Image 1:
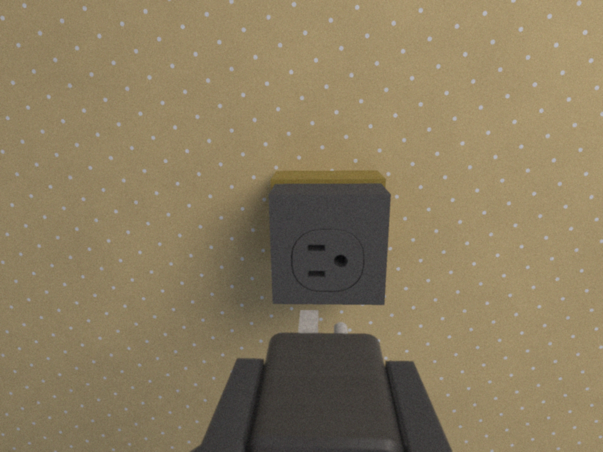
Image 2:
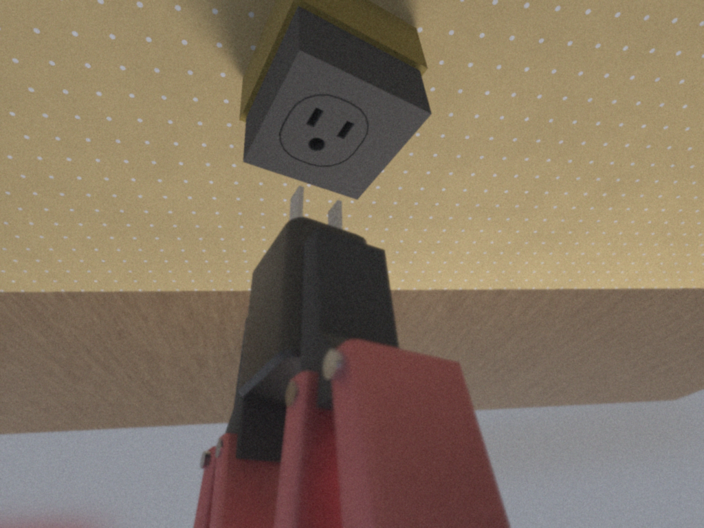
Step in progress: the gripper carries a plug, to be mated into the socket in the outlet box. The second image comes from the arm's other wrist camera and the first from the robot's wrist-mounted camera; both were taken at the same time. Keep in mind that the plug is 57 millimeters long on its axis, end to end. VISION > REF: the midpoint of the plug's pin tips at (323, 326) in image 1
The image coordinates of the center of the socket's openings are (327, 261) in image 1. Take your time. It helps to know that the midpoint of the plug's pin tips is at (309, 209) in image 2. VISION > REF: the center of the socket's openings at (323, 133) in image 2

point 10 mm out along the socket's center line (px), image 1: (328, 270)
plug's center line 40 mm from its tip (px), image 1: (324, 419)
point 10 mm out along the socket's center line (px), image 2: (325, 152)
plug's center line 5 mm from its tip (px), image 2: (308, 221)
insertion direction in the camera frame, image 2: [-0.08, -0.84, 0.53]
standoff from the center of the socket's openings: 41.0 mm
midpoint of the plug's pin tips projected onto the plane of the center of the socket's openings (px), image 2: (305, 121)
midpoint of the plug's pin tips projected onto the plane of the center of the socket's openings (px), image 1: (322, 278)
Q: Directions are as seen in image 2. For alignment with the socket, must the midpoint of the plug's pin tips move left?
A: no
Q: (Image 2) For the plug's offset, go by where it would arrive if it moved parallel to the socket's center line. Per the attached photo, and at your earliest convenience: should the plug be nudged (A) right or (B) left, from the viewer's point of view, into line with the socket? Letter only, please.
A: A
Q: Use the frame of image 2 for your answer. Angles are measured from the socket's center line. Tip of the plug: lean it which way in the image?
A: Left
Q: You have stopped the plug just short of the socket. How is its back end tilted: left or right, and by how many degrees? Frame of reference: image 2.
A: Left, 3°
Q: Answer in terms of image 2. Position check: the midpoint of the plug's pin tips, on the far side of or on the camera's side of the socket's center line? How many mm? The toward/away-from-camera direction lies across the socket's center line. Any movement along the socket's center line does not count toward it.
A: camera's side, 6.0 mm
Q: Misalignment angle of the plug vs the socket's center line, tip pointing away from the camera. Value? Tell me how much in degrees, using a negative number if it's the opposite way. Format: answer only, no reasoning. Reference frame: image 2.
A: 3
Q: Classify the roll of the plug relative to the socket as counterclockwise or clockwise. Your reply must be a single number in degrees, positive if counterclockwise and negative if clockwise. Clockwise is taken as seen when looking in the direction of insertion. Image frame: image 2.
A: 1
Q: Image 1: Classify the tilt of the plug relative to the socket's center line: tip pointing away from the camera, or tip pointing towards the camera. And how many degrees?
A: towards, 4°
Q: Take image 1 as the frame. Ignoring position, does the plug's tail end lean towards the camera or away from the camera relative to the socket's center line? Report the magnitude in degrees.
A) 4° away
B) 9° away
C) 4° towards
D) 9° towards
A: A
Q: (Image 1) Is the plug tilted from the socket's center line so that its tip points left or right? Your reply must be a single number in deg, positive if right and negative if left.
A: 1
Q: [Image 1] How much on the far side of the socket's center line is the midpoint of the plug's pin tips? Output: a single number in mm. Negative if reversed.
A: 8.3
